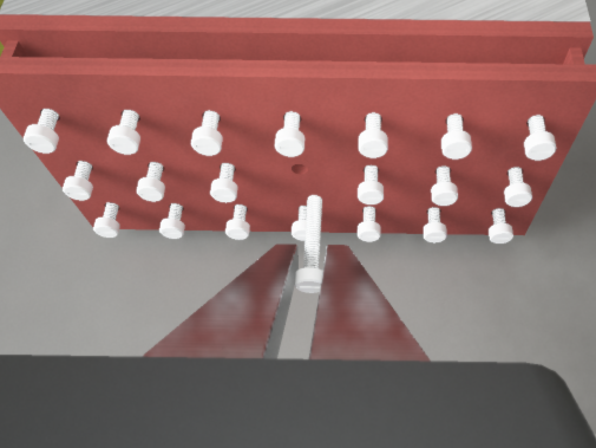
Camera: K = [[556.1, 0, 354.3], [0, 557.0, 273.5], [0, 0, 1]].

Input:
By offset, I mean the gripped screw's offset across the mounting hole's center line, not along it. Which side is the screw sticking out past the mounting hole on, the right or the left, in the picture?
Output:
right
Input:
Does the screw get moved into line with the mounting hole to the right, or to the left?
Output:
left
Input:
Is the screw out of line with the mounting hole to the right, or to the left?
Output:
right
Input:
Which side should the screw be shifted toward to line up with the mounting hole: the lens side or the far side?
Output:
the far side
